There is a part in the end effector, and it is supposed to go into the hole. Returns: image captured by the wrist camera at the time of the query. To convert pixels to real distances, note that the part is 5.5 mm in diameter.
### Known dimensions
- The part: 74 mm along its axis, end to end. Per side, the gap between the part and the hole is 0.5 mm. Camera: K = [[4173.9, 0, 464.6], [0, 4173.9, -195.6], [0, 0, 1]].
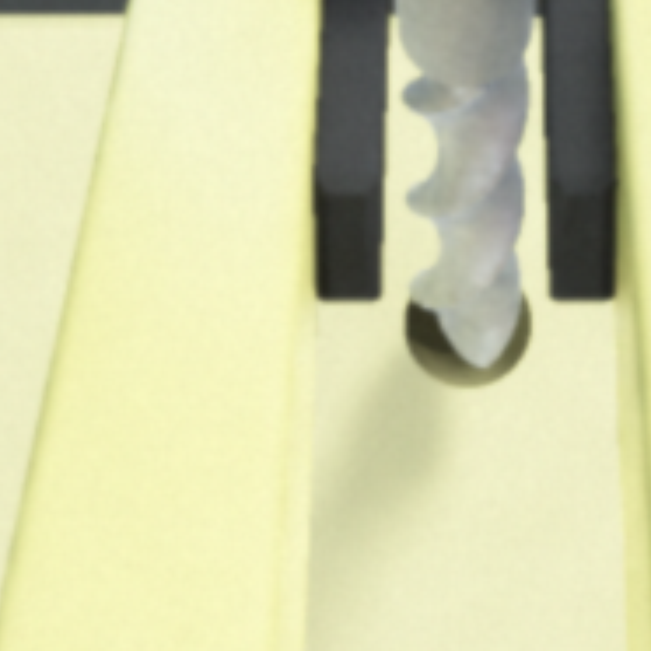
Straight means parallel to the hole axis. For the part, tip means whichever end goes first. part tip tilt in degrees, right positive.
3
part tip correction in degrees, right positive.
-3
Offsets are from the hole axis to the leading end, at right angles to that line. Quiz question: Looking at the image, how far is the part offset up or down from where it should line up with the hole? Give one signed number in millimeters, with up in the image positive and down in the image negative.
+0.6 mm
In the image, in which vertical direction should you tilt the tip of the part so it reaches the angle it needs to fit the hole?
Up
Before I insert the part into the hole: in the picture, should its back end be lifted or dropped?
Dropped
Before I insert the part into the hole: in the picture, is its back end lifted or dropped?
Lifted
